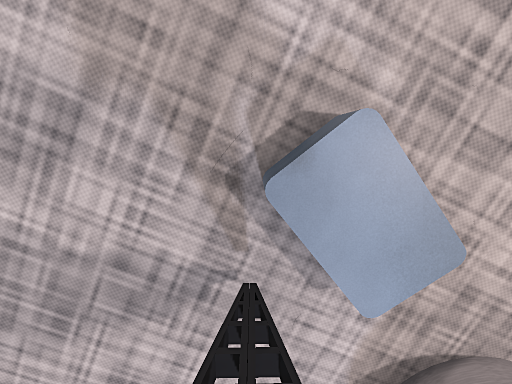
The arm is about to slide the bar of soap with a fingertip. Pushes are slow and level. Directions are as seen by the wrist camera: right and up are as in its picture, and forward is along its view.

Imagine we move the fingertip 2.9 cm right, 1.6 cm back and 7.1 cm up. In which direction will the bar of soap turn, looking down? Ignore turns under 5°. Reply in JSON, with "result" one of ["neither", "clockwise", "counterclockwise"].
{"result": "clockwise"}

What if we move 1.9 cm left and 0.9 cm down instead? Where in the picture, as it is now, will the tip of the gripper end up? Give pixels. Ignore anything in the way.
(215, 304)

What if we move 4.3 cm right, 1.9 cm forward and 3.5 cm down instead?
(319, 330)
